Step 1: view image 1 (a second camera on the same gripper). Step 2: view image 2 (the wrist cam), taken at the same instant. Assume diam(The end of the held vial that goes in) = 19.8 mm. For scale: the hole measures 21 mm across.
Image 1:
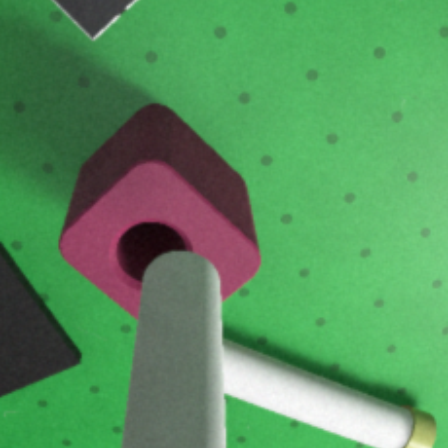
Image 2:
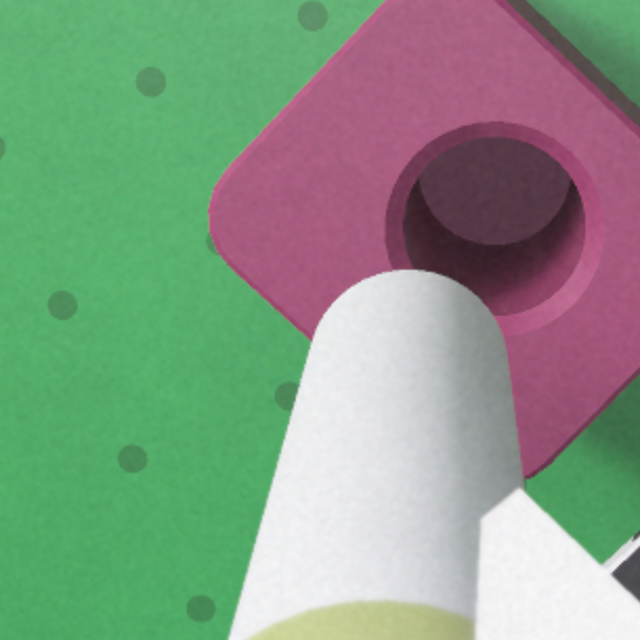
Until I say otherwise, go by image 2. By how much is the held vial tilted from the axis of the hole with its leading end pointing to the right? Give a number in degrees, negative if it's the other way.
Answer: -2
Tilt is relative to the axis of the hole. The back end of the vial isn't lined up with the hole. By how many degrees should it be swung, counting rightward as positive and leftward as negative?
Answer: -2°
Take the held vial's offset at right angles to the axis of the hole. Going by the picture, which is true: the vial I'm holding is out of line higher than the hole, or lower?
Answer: lower
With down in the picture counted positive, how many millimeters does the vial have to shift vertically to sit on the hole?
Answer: -8 mm
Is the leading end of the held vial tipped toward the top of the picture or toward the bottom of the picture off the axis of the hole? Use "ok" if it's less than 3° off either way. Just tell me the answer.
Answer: ok
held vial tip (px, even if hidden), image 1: x=181, y=282
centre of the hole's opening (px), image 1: x=151, y=256
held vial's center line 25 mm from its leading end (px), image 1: x=178, y=338
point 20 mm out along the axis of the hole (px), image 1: x=148, y=292
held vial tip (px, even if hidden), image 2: x=408, y=364
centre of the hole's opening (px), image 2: x=494, y=230
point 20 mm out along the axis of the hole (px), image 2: x=494, y=264
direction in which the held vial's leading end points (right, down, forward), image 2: [-0.04, -0.16, 0.99]
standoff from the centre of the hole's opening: 28 mm
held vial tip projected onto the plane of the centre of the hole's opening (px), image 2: x=419, y=303
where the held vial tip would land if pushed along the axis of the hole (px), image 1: x=181, y=231
